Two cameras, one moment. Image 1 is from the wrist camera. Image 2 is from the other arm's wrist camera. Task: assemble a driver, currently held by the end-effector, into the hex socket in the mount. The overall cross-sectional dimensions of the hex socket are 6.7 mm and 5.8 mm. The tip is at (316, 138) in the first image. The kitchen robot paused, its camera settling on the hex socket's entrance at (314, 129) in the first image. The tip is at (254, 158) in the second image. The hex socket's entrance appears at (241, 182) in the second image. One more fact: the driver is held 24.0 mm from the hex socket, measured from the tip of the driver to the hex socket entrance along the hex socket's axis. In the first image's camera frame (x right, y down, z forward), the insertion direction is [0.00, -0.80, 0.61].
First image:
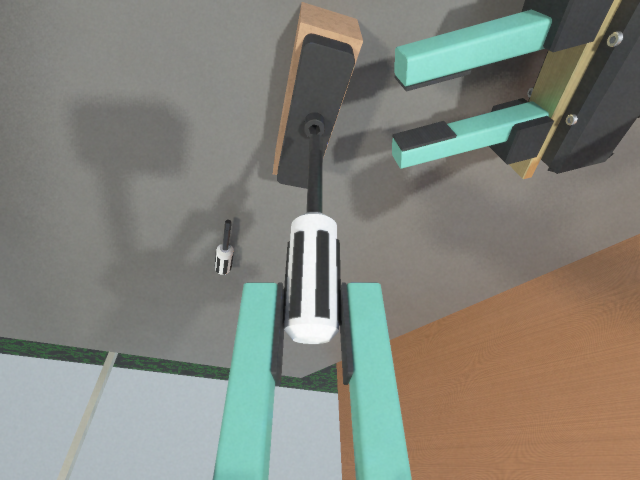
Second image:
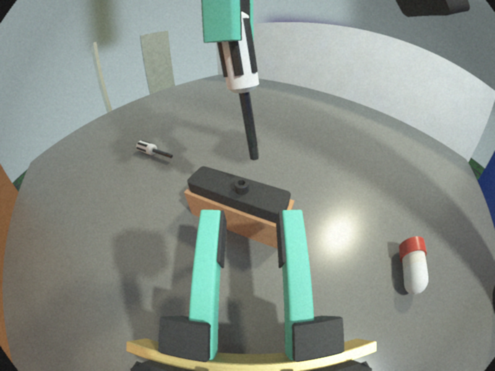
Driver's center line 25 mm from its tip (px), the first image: (315, 179)
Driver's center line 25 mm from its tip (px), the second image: (249, 123)
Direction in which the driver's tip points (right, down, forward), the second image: [0.14, 0.76, 0.64]
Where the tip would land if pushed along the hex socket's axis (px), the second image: (254, 184)
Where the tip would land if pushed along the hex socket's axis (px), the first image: (315, 111)
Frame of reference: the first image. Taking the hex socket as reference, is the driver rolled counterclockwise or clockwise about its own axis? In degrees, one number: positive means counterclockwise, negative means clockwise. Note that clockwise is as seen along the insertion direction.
14.1
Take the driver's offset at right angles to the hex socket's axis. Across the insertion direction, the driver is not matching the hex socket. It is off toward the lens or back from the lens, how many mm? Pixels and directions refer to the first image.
Toward the lens, 10 mm.
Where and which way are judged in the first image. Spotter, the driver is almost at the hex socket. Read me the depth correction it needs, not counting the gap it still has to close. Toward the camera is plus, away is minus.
-10 mm
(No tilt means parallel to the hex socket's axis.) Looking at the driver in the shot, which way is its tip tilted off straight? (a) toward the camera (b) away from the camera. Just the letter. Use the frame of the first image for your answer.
a
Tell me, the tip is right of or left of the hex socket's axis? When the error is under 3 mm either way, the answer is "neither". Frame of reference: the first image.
neither
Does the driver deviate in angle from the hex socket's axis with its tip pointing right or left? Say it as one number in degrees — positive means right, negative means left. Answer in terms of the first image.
1.5
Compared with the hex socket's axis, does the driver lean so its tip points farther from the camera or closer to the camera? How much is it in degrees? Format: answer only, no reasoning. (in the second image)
3.0° closer
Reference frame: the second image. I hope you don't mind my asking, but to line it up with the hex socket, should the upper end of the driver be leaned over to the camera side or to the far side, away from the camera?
Camera side
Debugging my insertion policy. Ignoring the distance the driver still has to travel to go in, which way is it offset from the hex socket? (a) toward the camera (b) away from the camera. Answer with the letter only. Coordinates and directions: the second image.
a
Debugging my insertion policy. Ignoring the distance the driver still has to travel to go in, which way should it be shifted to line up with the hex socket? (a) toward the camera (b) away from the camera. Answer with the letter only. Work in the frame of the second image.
b
